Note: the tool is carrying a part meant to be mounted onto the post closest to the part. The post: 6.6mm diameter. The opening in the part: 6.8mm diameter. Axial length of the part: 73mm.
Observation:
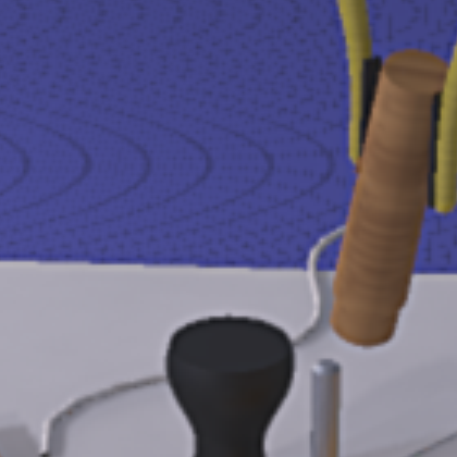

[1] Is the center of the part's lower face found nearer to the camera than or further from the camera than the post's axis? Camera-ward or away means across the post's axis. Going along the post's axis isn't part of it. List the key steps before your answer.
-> Bottom at [362, 324], post at [327, 363]
Gap along the axis ≈ 7.5 mm
Pushed straight on, it lands at [361, 354]
Its miss has a component of 10.1 px further from the camera
Scale that way ≈ 2.06 px/mm
Offset = 10.1 / 2.06 = 4.9 mm
=> Further

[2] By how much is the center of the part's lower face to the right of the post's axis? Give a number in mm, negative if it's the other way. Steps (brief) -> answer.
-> Bottom at [362, 324], post at [327, 363]
Gap along the axis ≈ 7.5 mm
Pushed straight on, it lands at [361, 354]
Its miss has a component of 34.5 px to the right
Scale that way ≈ 4.43 px/mm
Offset = 34.5 / 4.43 = 7.8 mm
=> 7.8

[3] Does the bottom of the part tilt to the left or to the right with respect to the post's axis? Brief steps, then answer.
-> Bottom at [362, 324]
50 mm back along its center line: [399, 155]
If it were straight, that would be at [370, 119]
The difference has a component of 29.7 px to the right
At about 4.7 px/mm, that's 29.7 / 4.7 = 6.3 mm
Its upper end leans asin(6.3 / 50) = 7° that way, so its bottom points to the left
=> Left

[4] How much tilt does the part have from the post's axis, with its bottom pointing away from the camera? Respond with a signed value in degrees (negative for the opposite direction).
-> 16

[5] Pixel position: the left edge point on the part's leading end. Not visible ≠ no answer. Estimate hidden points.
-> [330, 320]

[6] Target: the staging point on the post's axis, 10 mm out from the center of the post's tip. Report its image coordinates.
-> [328, 323]

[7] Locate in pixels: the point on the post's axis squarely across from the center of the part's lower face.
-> [327, 333]
